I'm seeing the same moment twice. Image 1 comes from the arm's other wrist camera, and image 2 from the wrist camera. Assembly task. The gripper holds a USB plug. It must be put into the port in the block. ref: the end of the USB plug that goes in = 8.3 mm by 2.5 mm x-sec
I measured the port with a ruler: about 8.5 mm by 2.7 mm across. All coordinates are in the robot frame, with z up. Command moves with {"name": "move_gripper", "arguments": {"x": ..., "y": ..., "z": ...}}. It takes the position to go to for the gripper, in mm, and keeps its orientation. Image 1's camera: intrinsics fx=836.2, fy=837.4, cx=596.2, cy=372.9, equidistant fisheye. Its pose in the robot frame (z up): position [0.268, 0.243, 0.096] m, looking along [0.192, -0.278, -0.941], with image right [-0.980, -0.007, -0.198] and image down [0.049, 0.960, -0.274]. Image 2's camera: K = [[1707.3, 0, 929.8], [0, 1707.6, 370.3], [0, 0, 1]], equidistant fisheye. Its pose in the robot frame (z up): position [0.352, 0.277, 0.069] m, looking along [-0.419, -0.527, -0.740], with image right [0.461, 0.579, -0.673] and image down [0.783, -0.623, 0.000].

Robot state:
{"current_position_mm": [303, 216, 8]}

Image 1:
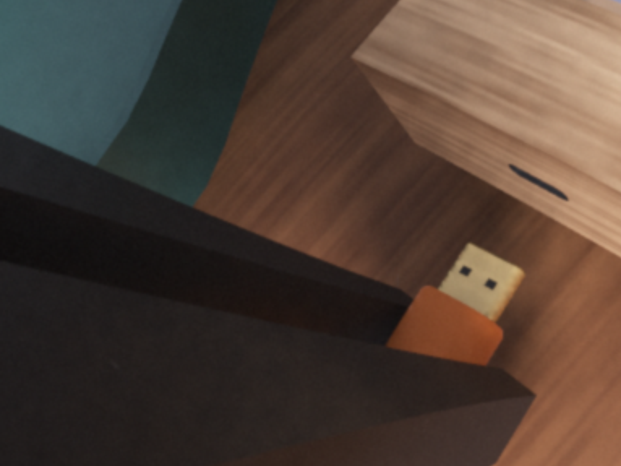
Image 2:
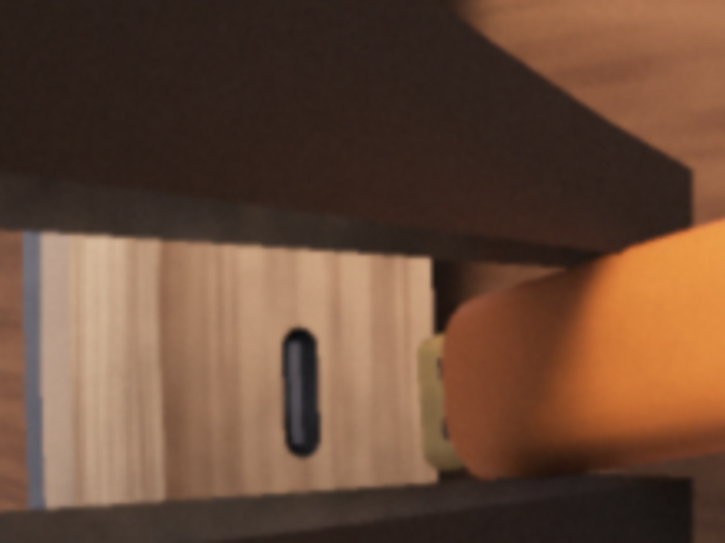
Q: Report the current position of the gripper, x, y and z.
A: [303, 216, 8]
